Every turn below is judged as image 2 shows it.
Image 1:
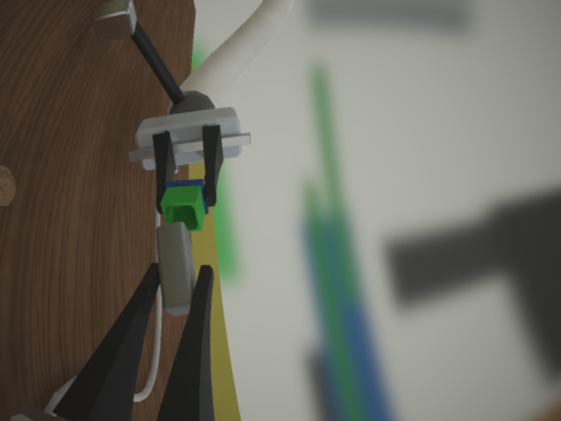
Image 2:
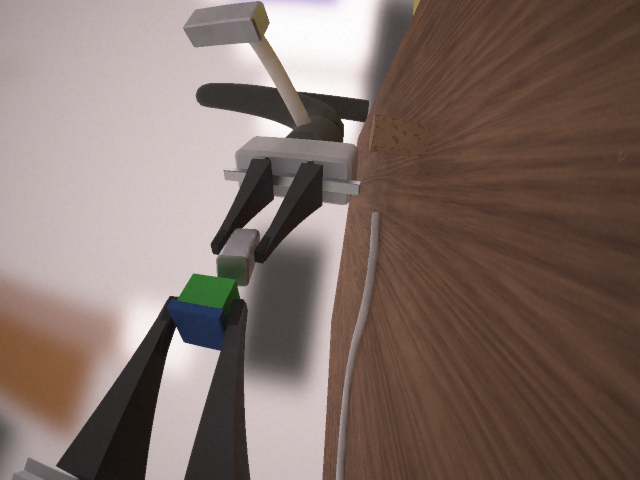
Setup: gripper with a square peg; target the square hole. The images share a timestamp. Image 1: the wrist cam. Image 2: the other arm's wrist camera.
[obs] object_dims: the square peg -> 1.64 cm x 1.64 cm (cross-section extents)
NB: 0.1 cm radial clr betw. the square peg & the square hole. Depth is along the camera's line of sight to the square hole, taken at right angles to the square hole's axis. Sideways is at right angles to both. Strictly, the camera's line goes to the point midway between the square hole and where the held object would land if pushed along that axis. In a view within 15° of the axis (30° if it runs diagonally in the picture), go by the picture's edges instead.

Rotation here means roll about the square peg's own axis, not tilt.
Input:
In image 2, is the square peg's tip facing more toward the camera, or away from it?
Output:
Toward
